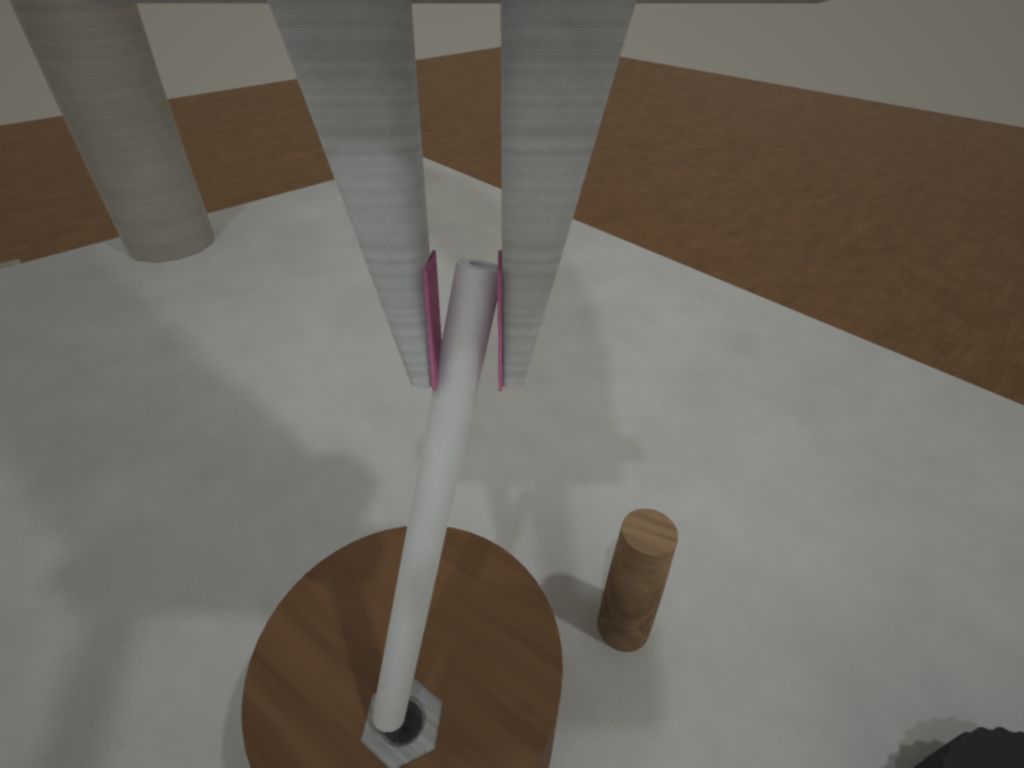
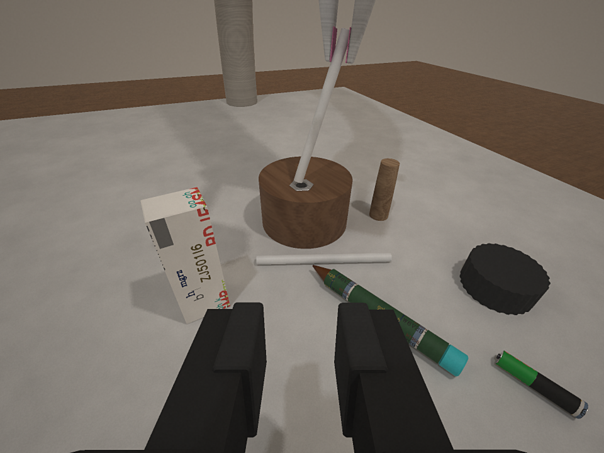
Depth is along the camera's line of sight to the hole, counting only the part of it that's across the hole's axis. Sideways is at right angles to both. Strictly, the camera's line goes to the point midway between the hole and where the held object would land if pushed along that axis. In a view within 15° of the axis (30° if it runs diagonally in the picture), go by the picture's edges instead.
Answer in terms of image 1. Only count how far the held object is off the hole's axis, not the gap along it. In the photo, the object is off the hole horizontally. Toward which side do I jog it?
The right side
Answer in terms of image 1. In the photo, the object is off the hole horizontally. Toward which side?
The left side
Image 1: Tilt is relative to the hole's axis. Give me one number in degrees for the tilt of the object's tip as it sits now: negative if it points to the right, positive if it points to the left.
+19°
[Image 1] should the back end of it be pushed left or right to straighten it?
left
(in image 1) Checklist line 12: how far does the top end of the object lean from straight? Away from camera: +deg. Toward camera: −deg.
8°
